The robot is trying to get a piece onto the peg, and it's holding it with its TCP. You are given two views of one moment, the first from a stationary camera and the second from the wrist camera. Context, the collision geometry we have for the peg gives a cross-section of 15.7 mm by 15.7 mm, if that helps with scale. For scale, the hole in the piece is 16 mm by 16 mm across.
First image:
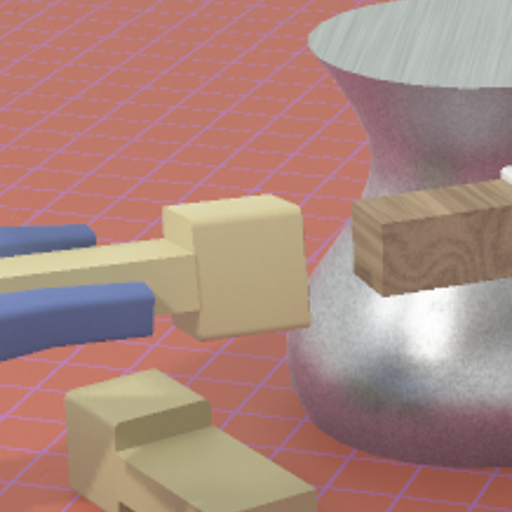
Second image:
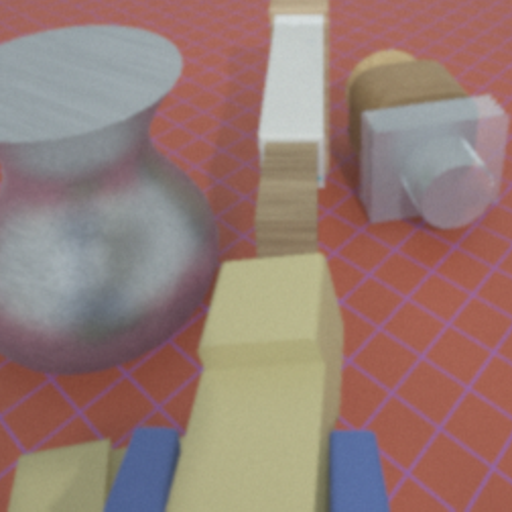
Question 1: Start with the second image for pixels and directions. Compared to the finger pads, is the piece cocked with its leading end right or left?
Right
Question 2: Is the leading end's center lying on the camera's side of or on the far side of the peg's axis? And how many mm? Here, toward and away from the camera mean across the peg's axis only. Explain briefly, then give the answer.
The second image: leading end at (283, 296), peg at (286, 244)
The first image: leading end at (290, 260), peg at (367, 248)
Let g be the gap along the axis, d the offset away from the second image's camera, and s the offset to the right in the second image
s ≈ 0.0 mm
In the second image it looks 11.5 mm out along the axis: 0.69 g + 0.73 d = 11.5
In the first image it looks -0.1 mm across the axis (down is positive): 0.9 d + 0.43 s = -0.1
Solving: g = 16.8 mm, d = -0.1 mm
Final answer: Camera's side, 0.1 mm
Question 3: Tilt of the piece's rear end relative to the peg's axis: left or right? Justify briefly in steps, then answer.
Leading end at (283, 296)
30 mm back along its center line: (264, 420)
If it were straight, that would be at (276, 421)
The difference has a component of 12.1 px left
At about 5.21 px/mm, that's 12.1 / 5.21 = 2.3 mm
Its rear end leans asin(2.3 / 30) = 4° that way, so its leading end points right
Final answer: Left
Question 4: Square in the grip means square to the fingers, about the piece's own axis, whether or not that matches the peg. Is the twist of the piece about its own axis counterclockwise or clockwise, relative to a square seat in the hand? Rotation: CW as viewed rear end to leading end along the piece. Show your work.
Across its leading end, its midline runs from (233, 300) to (335, 292)
Square in the fingers, that would run from (232, 293) to (336, 300)
So it's rolled about 12° counterclockwise
Final answer: Counterclockwise
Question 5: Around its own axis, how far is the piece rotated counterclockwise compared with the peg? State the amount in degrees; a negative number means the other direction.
12
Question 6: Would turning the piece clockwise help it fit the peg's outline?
Yes.
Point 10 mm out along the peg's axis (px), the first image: (321, 255)
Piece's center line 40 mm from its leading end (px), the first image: (95, 284)
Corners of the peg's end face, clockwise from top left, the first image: (352, 200), (382, 224), (382, 297), (353, 272)
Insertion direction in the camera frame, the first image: [0.90, -0.17, 0.39]
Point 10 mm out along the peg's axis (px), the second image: (285, 274)
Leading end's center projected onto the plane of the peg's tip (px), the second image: (286, 244)
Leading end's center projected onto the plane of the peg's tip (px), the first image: (367, 248)
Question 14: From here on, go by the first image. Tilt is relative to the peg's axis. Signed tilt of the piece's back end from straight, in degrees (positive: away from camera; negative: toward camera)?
+4°
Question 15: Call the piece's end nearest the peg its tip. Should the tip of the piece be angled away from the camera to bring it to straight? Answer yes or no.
yes
